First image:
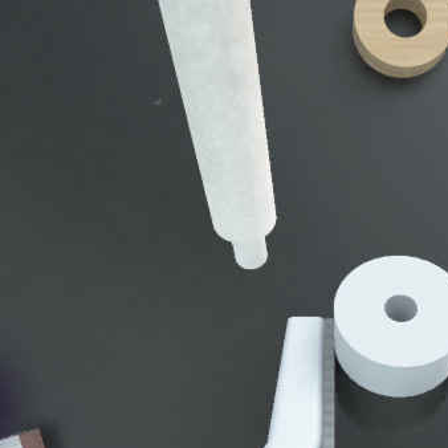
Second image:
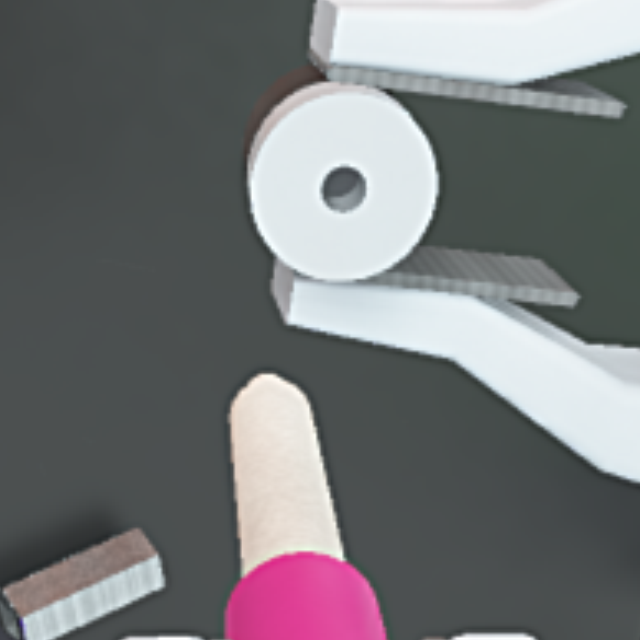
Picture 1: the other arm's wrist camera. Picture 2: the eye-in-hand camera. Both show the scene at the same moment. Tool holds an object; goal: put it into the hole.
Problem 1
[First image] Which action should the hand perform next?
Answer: Move the object 19.5 mm to the right and 5.4 mm toward the viewer. Then guide it straight in.
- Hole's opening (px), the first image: (400, 308)
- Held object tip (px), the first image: (251, 257)
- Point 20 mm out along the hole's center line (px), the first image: (415, 203)
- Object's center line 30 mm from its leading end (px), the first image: (214, 53)
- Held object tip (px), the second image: (266, 393)
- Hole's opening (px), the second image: (343, 189)
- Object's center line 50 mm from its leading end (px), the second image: (300, 614)
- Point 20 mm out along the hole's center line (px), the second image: (365, 236)
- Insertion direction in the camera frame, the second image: [0.00, -0.44, 0.90]
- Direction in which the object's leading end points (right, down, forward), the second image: [0.00, -0.44, 0.90]
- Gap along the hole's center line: 4.9 mm
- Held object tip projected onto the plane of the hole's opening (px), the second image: (264, 378)
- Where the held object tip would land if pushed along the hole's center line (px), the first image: (255, 279)
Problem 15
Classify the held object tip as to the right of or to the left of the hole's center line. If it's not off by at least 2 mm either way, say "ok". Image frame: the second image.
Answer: Left
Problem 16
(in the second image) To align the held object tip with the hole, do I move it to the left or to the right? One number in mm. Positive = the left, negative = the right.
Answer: -12.4
